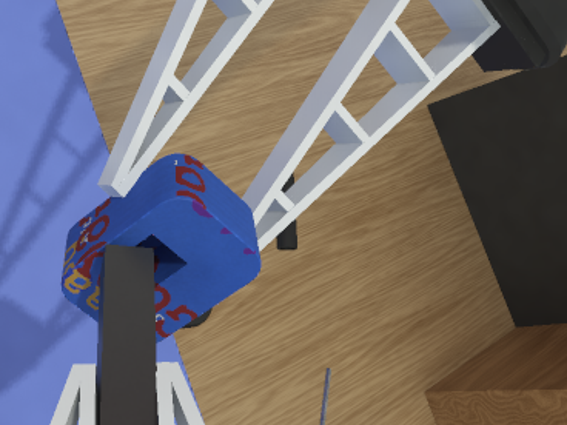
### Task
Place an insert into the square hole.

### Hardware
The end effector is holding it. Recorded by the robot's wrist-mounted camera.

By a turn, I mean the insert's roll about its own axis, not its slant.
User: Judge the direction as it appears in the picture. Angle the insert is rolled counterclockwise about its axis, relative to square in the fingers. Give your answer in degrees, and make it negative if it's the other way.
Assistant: -8
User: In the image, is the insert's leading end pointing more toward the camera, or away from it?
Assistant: Away
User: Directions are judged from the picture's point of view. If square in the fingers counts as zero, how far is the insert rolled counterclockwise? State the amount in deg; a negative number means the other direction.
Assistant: -8
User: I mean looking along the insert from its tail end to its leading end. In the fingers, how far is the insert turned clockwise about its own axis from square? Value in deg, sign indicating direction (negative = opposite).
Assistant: +8
